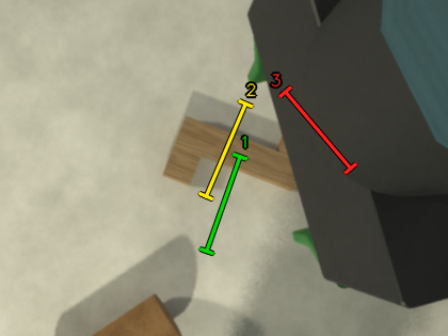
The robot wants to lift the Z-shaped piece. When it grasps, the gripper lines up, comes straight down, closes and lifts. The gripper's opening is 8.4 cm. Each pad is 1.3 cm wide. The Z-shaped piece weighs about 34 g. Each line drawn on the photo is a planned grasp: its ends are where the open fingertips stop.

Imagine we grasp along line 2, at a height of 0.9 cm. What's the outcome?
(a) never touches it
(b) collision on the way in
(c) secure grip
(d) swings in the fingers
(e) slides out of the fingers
c
